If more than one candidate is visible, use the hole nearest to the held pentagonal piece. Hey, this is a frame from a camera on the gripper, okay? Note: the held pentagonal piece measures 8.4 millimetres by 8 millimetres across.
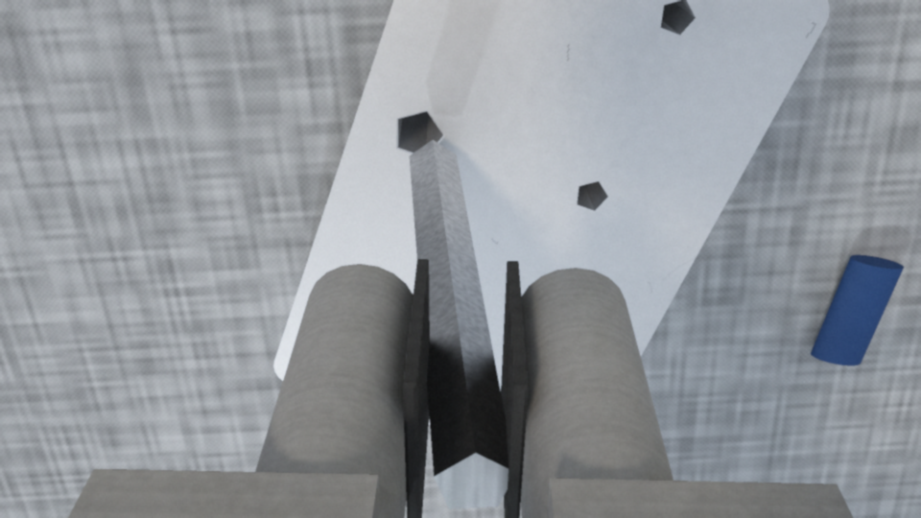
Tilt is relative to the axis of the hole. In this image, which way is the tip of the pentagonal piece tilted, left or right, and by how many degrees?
Left, 4 degrees
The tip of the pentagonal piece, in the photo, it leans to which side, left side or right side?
left
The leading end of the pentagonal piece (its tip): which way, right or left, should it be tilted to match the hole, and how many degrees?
Right, 4°
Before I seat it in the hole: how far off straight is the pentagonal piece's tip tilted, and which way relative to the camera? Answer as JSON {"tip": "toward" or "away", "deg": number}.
{"tip": "toward", "deg": 5}
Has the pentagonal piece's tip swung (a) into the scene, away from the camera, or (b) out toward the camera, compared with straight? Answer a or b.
b
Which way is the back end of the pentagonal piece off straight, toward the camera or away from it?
Away from the camera, by 5°.
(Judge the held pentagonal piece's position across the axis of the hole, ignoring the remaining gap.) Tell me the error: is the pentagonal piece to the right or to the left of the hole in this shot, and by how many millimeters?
To the right, 3 millimeters
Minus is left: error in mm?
3 mm
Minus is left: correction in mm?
-3 mm
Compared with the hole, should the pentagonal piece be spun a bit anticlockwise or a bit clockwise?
clockwise
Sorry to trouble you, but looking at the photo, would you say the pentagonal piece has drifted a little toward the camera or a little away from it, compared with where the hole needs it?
away
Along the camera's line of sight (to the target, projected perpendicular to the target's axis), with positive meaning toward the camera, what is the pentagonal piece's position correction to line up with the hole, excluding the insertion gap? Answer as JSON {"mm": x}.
{"mm": 3}
